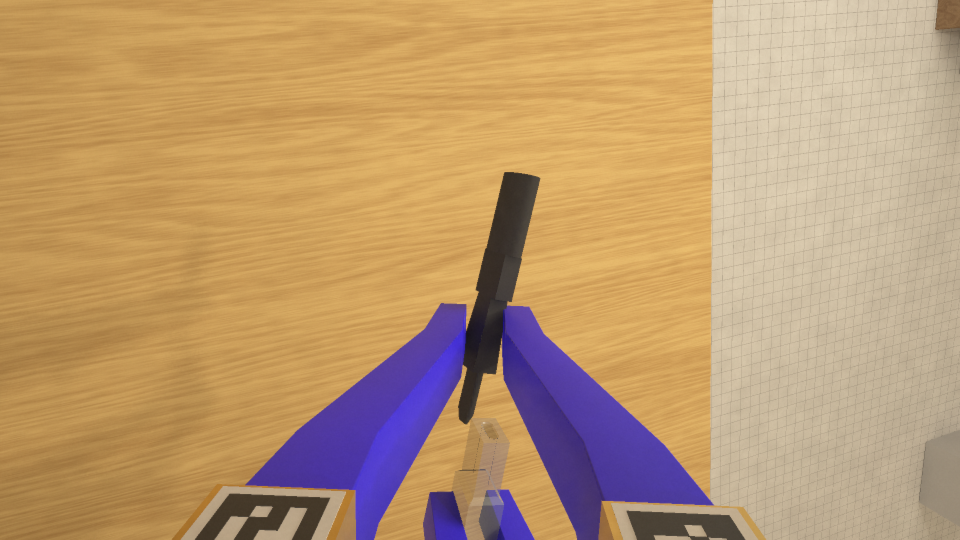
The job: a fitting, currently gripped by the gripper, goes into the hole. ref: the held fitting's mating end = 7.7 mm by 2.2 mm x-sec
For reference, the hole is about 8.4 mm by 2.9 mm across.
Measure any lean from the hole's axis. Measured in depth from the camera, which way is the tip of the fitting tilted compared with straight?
Toward the camera
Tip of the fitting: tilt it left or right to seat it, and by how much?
Right by 3°
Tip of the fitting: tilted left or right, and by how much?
Left by 3°
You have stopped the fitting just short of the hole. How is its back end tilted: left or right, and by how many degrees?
Right, 3°
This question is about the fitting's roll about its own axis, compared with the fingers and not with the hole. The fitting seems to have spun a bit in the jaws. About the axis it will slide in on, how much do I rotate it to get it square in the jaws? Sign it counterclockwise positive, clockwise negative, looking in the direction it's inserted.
-28°
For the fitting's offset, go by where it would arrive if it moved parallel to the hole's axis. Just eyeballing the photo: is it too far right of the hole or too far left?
It's too far left.
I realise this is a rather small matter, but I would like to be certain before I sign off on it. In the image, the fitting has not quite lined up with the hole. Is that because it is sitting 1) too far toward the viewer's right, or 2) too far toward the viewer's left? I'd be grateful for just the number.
2
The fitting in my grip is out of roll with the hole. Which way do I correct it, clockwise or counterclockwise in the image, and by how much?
Clockwise, by 9°.
